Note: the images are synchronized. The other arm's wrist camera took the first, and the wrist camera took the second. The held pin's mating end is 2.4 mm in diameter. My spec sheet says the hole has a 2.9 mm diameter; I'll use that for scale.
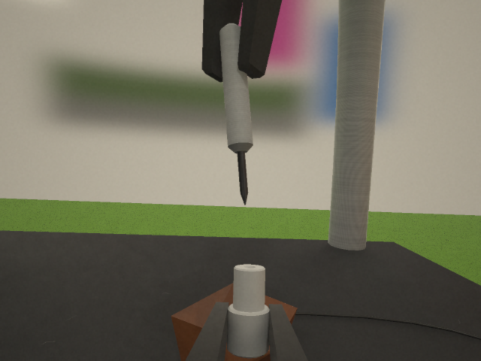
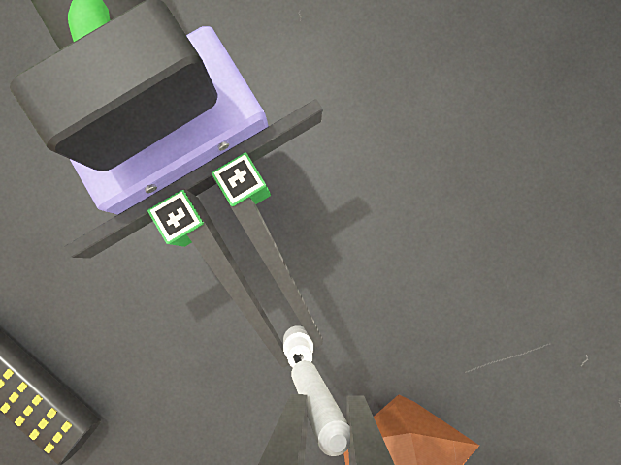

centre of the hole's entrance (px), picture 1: (249, 266)
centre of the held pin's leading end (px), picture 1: (245, 205)
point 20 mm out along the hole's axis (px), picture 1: (251, 201)
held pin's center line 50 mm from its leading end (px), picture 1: (232, 44)
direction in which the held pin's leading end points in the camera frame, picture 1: [0.08, 0.98, -0.16]
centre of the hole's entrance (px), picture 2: (300, 357)
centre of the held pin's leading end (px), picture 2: (294, 353)
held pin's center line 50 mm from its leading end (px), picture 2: (330, 428)
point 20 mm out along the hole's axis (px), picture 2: (303, 377)
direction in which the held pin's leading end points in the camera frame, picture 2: [-0.20, -0.03, 0.98]
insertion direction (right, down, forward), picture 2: [-0.08, -0.03, 1.00]
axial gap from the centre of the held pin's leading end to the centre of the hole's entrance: 19 mm
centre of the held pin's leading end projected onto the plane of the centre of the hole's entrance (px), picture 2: (292, 337)
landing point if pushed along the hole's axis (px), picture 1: (243, 272)
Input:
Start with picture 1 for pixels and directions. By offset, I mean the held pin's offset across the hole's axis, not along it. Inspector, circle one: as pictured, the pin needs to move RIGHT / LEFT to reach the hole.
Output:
Right
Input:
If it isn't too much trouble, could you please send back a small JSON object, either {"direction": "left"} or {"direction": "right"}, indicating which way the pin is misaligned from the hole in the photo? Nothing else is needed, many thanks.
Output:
{"direction": "left"}
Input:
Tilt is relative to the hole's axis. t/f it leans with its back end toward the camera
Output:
false
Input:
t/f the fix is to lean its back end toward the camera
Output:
true
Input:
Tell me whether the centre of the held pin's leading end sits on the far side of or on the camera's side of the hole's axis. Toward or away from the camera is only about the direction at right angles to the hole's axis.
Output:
camera's side
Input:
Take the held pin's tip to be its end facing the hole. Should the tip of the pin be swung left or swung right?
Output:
It should be swung left.
